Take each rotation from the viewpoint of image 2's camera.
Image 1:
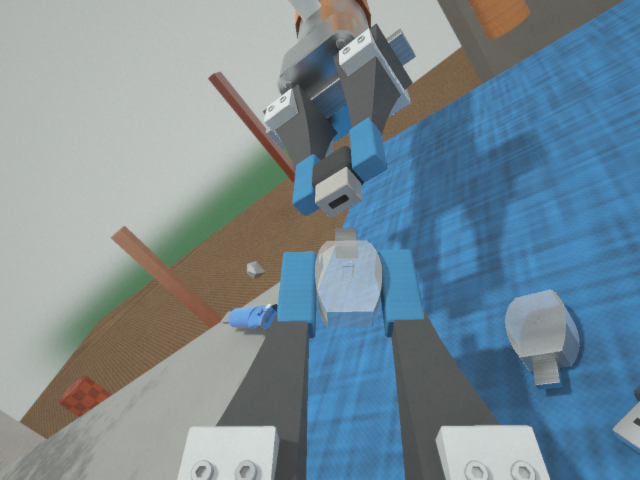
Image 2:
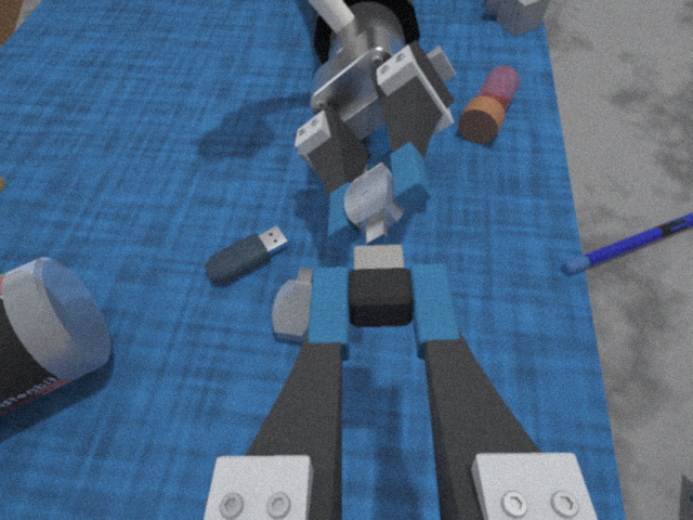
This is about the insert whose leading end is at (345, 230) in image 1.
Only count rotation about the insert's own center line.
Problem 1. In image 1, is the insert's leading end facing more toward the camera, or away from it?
away
